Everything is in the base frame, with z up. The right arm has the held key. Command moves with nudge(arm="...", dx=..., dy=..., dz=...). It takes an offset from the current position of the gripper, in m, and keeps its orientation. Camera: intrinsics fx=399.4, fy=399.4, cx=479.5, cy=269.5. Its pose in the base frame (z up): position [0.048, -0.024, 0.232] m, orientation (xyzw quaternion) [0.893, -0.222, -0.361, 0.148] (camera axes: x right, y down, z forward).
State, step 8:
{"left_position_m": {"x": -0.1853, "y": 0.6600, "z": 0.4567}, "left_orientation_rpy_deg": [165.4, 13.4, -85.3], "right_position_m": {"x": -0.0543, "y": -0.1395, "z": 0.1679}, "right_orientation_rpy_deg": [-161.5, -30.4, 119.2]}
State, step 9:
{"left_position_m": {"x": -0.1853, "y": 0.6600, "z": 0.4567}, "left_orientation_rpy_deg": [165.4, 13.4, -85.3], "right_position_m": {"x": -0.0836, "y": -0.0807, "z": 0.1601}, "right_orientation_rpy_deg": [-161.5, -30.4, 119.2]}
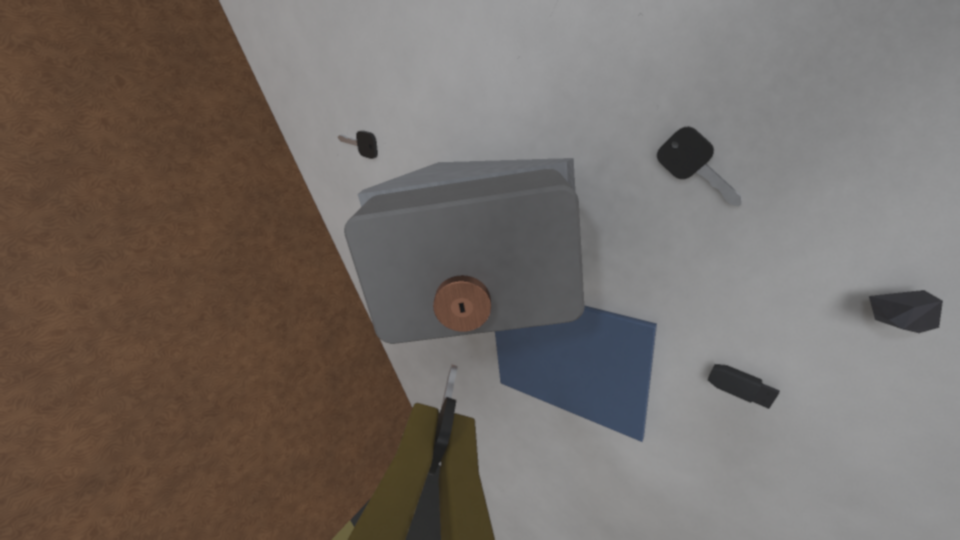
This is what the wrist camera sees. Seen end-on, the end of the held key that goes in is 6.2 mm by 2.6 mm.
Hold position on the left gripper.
nudge(arm="left", dx=0.0000, dy=0.0000, dz=0.0000)
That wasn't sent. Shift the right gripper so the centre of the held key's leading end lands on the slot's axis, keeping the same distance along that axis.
nudge(arm="right", dx=0.0019, dy=0.0012, dz=-0.0008)
